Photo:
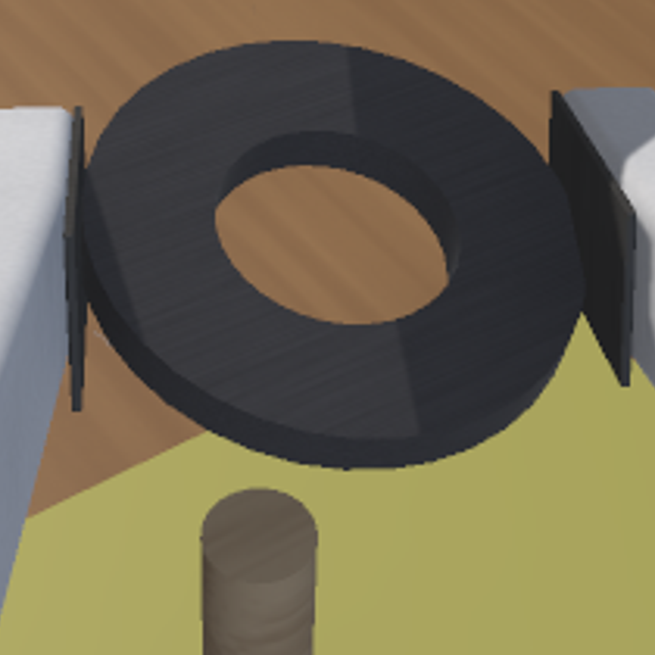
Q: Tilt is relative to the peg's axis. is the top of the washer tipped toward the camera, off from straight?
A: yes
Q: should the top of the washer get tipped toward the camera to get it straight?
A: no
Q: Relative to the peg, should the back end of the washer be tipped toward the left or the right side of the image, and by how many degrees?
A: Toward the left side, 10 degrees
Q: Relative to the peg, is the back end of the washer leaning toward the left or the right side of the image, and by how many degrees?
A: Toward the right side, 10 degrees
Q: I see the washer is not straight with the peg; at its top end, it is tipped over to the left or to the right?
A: It is tipped to the right.
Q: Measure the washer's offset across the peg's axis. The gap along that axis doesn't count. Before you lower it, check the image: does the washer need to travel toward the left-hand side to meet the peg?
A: Yes
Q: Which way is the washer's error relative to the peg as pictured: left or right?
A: Right
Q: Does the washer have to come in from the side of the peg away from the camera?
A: Yes
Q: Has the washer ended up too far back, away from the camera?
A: Yes
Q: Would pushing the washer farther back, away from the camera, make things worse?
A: Yes
